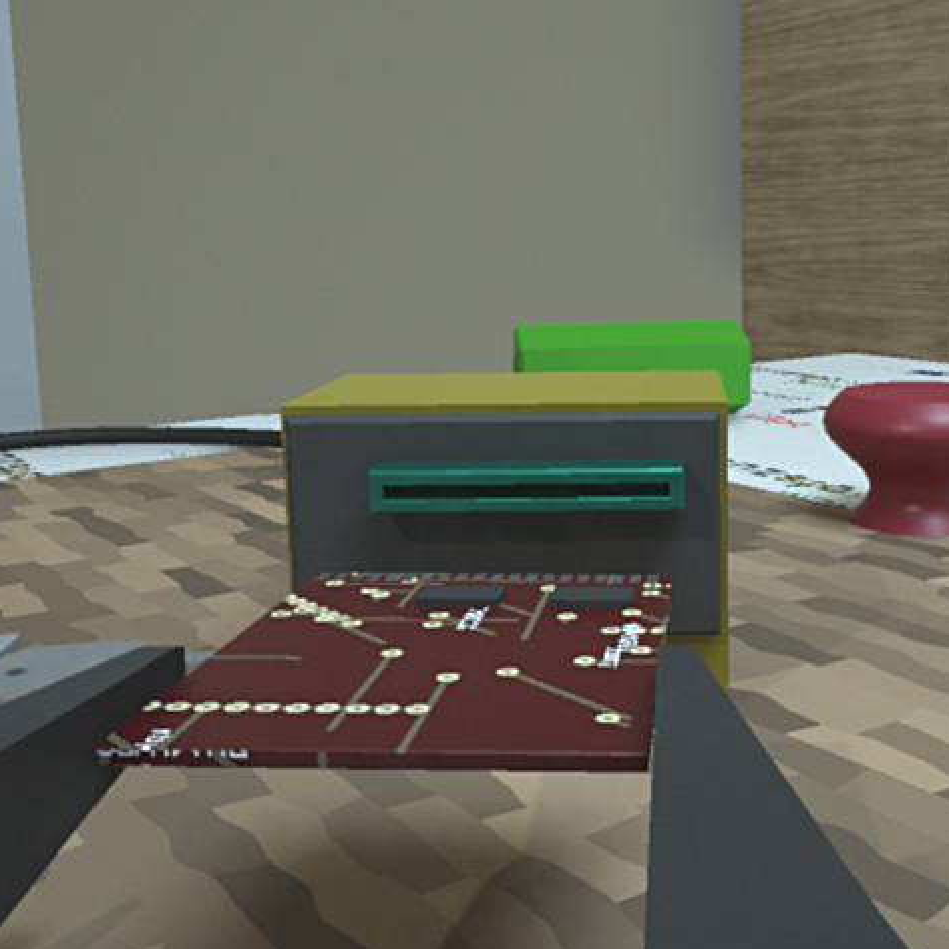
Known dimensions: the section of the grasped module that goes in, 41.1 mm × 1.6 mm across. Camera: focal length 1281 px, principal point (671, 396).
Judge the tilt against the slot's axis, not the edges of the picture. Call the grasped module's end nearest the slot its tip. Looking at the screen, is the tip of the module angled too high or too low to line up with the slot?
Too low
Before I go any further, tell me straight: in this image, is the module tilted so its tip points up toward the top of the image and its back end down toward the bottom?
No
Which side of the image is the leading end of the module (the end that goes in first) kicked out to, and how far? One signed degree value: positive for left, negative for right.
-2°
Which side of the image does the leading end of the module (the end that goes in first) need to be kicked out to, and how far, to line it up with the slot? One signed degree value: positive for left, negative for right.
2°
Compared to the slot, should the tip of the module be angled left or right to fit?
Left.
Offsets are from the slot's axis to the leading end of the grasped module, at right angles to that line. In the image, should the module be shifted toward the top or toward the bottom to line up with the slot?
Toward the top
